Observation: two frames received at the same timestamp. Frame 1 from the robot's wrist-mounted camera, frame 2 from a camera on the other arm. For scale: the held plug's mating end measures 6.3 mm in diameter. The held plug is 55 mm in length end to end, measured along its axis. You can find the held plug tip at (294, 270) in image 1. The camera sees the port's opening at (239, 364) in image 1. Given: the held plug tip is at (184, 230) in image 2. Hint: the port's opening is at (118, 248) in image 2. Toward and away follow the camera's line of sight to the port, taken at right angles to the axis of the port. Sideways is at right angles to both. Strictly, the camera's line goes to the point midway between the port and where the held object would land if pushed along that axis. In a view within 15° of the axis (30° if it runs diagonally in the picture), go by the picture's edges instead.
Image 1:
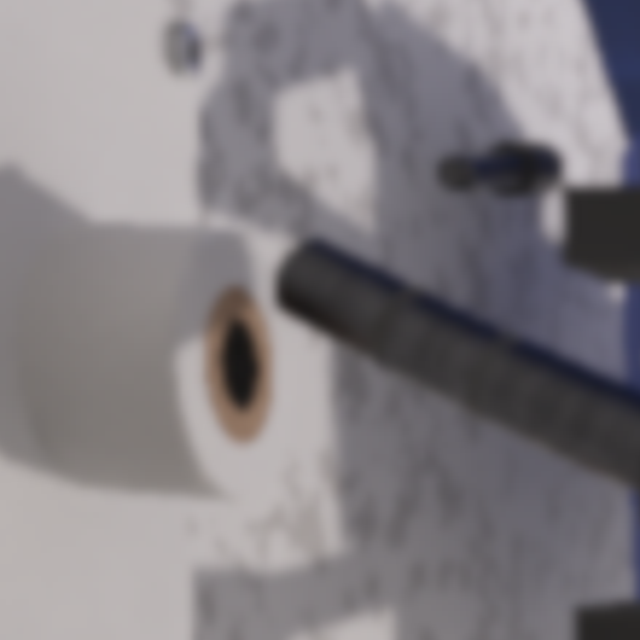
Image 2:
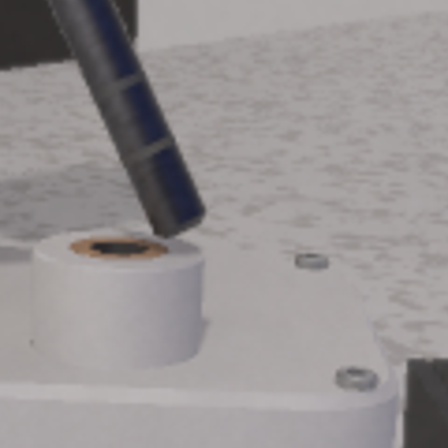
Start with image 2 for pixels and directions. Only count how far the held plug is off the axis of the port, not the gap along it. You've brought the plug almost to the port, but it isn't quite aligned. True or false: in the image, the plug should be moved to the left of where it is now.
True

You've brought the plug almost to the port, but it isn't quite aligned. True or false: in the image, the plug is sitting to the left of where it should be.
False

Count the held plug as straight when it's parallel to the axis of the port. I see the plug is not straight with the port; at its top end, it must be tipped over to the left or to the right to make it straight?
It must be tipped to the right.

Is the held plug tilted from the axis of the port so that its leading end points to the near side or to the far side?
near side

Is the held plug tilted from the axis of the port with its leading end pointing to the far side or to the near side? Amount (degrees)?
near side, 9°

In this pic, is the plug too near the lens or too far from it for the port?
Too near
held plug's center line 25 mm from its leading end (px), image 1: (613, 429)
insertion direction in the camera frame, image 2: [-0.04, 0.95, 0.32]
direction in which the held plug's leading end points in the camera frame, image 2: [0.42, 0.90, 0.14]
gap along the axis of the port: 3 mm
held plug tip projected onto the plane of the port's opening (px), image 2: (183, 255)
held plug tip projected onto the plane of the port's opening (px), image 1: (255, 269)

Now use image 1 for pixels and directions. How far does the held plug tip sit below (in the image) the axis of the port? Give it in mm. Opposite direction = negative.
-7

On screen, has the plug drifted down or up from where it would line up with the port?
Up

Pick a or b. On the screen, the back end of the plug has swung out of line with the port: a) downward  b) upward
a
